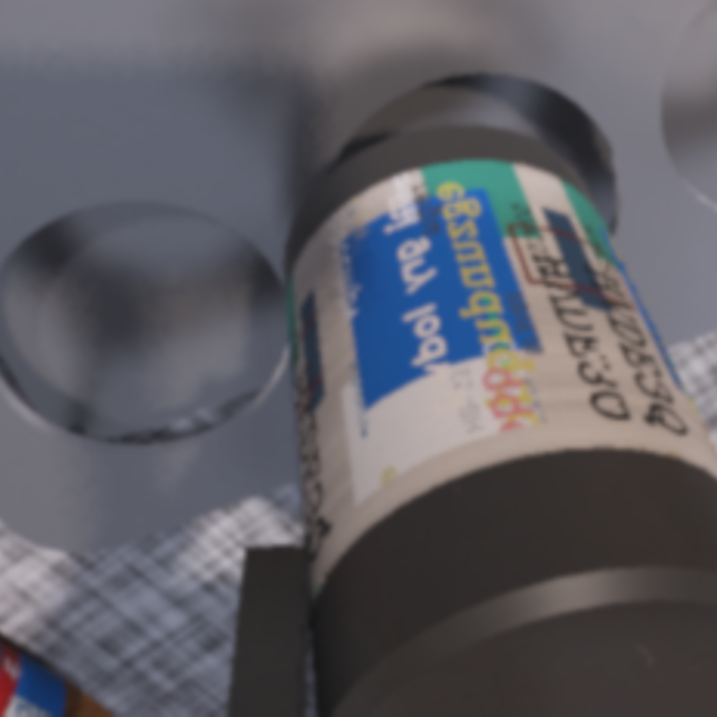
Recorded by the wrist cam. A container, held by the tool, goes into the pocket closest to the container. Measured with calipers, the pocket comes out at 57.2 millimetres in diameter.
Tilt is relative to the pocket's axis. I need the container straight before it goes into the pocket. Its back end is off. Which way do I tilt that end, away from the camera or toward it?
Toward the camera.

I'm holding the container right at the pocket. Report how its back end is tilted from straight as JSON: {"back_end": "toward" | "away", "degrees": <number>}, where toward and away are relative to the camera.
{"back_end": "away", "degrees": 10}

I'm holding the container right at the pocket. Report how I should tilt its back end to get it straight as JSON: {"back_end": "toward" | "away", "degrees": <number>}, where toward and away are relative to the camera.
{"back_end": "toward", "degrees": 10}

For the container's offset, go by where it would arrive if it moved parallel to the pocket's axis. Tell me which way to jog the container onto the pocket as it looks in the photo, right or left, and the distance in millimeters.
Right, 8 millimeters
